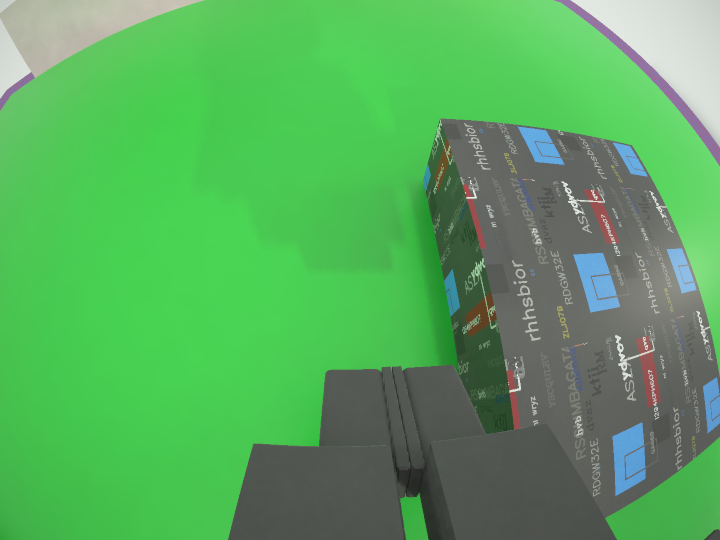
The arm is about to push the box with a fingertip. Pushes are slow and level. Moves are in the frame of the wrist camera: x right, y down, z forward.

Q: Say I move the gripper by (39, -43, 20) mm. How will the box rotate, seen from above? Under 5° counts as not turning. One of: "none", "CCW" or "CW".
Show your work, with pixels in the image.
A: The push goes from (390, 382) to (500, 226).
In the image, it goes mostly up.
The center of mass is at (593, 302). Projected to the push's height, it's at (612, 291).
The push's line passes left of the center of mass.
Pushing up, left of the center of mass, turns it clockwise.
Answer: CW

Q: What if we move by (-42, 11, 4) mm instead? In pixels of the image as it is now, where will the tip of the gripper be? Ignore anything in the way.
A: (240, 408)

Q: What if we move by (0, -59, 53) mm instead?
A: (378, 196)
